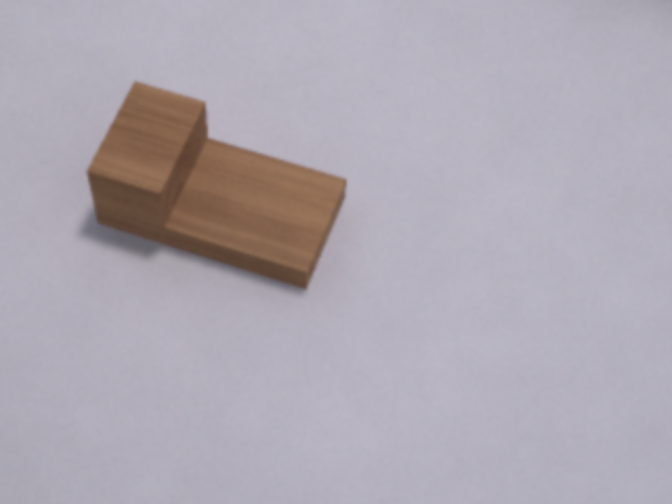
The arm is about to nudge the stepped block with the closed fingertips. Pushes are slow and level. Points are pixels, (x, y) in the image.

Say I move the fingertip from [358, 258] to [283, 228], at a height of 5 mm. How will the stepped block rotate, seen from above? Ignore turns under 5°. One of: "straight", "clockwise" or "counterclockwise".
straight
